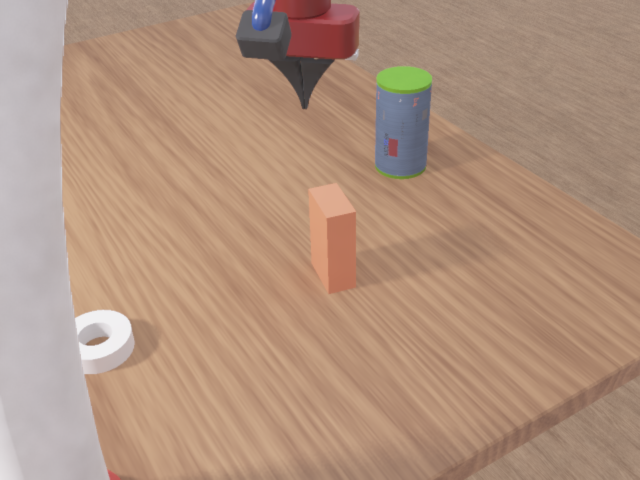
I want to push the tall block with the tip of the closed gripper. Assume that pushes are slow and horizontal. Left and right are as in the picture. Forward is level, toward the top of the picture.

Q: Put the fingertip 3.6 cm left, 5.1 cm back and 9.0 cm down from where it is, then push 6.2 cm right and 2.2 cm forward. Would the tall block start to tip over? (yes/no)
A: yes
